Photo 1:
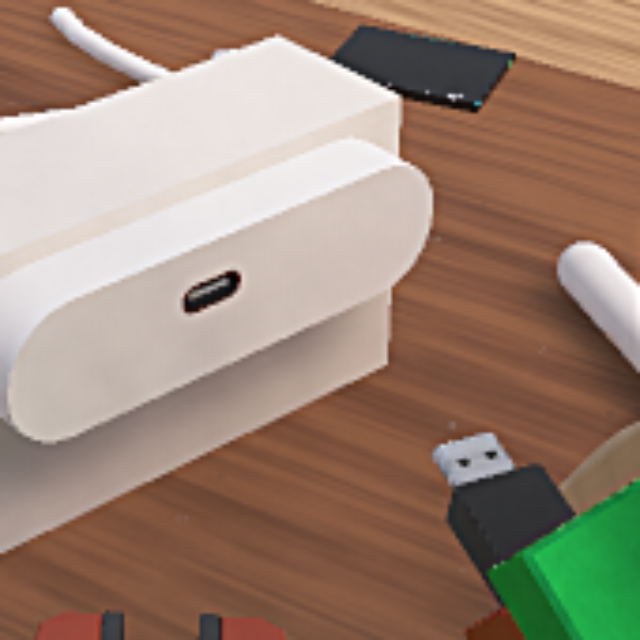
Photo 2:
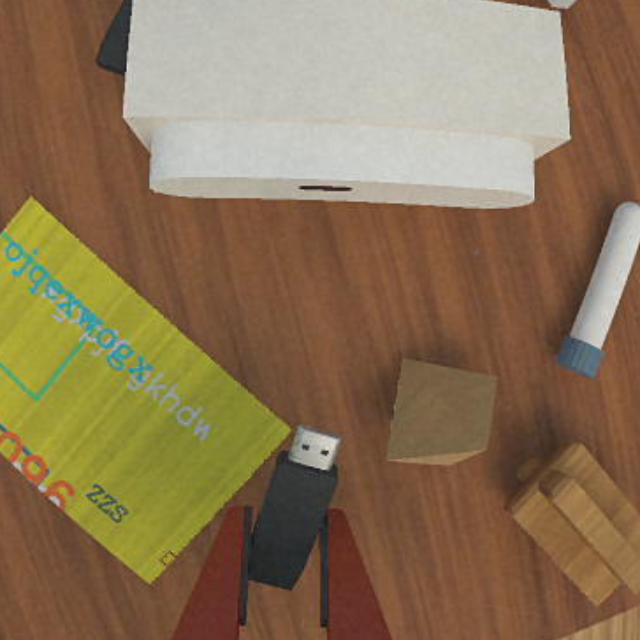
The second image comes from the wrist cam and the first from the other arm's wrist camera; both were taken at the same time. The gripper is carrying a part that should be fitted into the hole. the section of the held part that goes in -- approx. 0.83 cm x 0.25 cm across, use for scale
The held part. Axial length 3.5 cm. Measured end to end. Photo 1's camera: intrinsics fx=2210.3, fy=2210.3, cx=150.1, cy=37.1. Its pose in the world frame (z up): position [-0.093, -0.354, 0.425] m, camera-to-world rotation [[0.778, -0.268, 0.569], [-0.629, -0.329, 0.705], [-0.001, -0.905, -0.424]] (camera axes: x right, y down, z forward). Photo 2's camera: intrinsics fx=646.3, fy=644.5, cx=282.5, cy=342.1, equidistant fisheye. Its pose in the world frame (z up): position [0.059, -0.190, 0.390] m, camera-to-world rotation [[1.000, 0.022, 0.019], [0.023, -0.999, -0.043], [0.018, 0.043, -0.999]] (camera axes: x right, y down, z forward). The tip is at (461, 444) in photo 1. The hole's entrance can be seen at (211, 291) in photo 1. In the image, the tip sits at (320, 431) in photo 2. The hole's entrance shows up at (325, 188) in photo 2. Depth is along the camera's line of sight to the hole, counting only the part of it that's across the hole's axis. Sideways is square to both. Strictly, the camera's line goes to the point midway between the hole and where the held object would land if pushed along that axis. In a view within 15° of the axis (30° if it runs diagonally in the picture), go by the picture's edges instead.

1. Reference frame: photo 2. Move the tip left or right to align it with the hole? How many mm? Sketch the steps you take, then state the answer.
Tip at (320, 431), hole at (325, 188)
Gap along the axis ≈ 44.6 mm
Pushed straight in, it lands at (326, 187)
Its miss has a component of 0.9 px right
Scale that way ≈ 5.48 px/mm
Offset = 0.9 / 5.48 = 0.2 mm
Final answer: left, 0.2 mm

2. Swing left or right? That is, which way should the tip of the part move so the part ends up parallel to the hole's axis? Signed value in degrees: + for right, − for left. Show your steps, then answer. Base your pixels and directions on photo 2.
Tip at (320, 431)
30 mm back along its center line: (275, 558)
If it were straight, that would be at (315, 582)
The difference has a component of 41.8 px left
At about 5.07 px/mm, that's 41.8 / 5.07 = 8.2 mm
Its rear end leans asin(8.2 / 30) = 16° that way, so its tip points right
Final answer: -16

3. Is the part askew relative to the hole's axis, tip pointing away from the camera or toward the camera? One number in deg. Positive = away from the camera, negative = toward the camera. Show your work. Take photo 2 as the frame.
If it were straight, the part would be seen about 100° from end-on
It's seen about 113° from end-on
Its rear end leans 113 - 100 = 13° away from the camera, so its tip points toward the camera
Final answer: -13

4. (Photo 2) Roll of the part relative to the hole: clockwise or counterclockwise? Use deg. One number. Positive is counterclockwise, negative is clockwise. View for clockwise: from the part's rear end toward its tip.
2

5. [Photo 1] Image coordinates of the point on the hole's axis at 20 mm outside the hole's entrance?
(316, 358)

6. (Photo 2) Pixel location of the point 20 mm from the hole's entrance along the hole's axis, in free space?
(323, 296)

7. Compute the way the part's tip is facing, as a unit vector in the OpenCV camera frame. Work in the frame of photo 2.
[0.28, -0.92, -0.29]

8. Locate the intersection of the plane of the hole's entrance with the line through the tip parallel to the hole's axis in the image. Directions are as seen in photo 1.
(212, 287)
